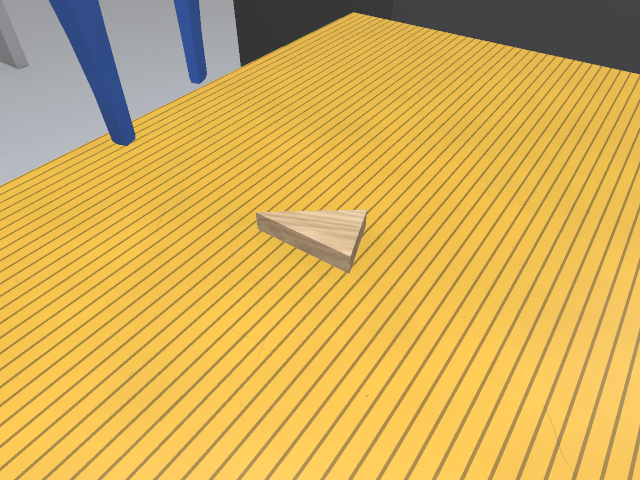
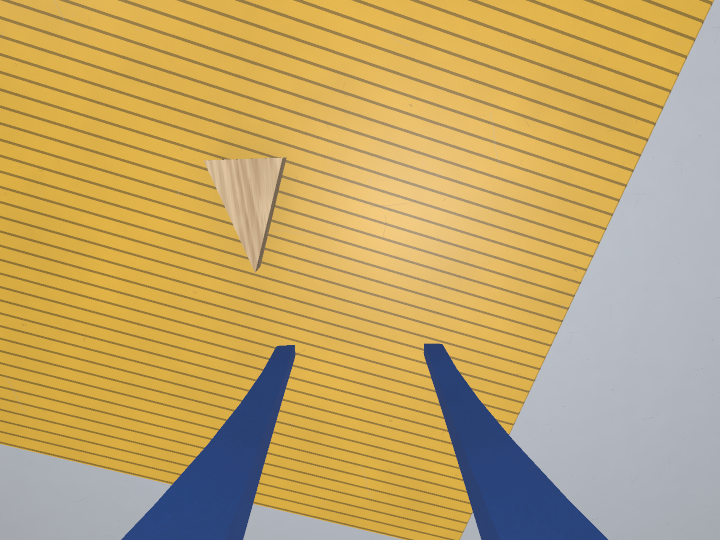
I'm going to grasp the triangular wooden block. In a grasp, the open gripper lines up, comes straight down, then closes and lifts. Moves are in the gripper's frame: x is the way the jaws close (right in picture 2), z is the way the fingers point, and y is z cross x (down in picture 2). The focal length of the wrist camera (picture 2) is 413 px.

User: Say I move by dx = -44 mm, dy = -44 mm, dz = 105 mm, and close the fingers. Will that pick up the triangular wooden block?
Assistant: No
